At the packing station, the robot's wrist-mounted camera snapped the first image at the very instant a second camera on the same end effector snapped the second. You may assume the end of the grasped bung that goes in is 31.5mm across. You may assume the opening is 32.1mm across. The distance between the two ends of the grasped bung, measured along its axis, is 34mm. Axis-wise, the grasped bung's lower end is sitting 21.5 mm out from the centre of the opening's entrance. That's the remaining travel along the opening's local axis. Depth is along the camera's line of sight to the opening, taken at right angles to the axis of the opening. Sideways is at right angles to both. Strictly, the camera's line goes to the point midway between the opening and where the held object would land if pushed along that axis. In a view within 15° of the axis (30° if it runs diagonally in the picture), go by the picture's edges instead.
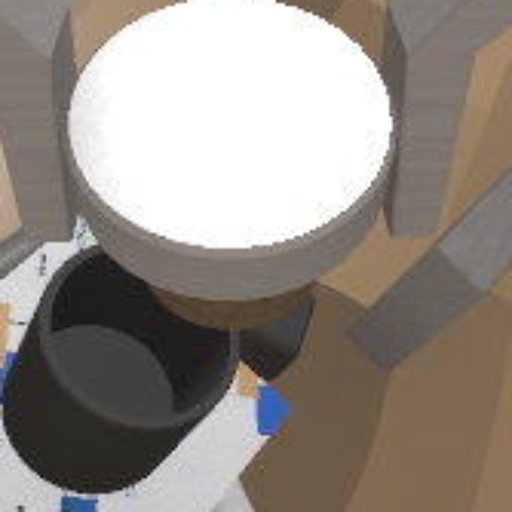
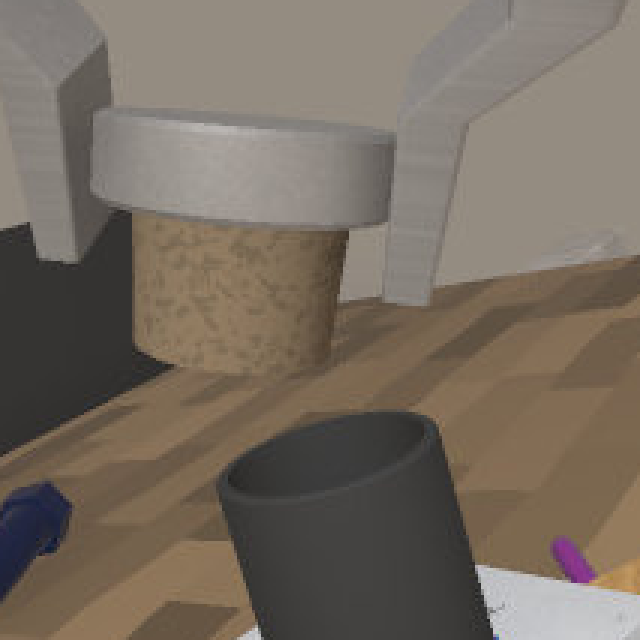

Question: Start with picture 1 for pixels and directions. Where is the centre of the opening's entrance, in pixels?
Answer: [143, 329]

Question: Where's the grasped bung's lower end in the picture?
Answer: [231, 247]

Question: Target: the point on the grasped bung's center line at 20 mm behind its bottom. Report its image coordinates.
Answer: [230, 173]

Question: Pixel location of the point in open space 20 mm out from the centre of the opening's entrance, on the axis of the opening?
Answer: [180, 275]

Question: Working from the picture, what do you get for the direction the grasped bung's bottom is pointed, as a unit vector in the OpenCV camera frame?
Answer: [0.00, 0.53, 0.85]

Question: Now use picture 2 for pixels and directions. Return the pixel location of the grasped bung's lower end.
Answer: [231, 343]

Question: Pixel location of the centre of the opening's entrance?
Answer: [325, 451]

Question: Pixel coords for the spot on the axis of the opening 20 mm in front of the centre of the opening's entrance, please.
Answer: [291, 332]

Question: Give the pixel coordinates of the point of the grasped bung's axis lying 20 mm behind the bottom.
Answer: [241, 213]

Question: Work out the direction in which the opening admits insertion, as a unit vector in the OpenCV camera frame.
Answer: [0.28, 0.95, 0.13]

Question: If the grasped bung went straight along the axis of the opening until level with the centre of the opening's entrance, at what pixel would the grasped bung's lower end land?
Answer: [270, 475]

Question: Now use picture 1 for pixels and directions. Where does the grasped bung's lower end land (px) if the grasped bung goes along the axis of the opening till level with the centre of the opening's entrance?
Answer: [188, 306]

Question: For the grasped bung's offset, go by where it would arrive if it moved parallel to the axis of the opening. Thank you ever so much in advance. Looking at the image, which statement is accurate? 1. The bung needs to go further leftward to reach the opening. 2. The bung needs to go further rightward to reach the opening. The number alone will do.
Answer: 1

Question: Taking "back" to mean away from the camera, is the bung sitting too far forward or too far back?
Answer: too far back
